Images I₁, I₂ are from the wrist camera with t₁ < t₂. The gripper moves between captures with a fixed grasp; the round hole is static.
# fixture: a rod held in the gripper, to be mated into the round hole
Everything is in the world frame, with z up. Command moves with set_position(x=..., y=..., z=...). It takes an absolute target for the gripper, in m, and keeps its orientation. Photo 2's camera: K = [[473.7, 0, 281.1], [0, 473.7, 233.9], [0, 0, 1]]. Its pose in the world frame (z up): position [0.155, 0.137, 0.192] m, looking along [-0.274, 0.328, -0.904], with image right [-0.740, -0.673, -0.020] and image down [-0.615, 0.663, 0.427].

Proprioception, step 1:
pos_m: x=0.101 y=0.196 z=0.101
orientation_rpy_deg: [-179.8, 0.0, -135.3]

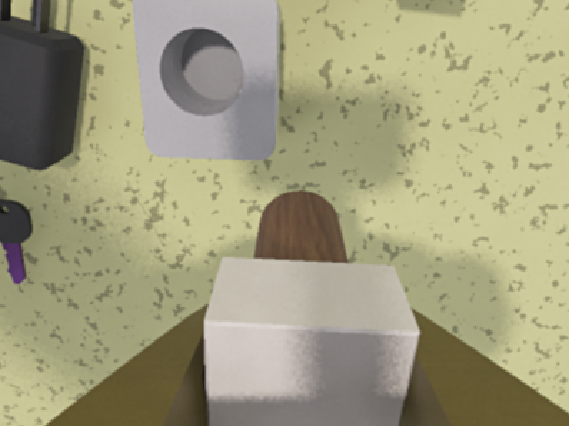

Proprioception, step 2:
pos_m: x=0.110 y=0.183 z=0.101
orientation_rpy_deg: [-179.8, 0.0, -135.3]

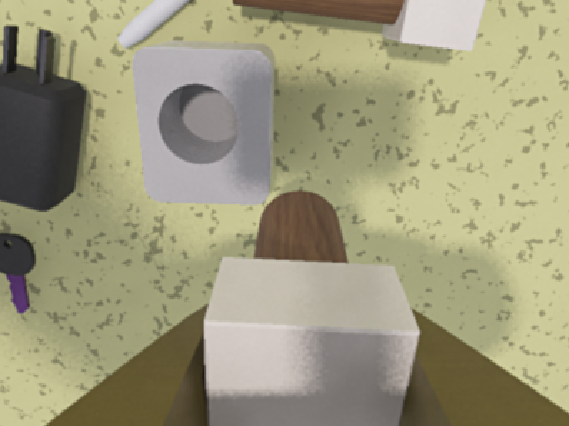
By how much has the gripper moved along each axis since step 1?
x=0.009 y=-0.013 z=0.000

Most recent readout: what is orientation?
[-179.8, 0.0, -135.3]

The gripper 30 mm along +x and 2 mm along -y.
set_position(x=0.140, y=0.181, z=0.101)

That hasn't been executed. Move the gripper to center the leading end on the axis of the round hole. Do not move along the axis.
set_position(x=0.154, y=0.185, z=0.101)
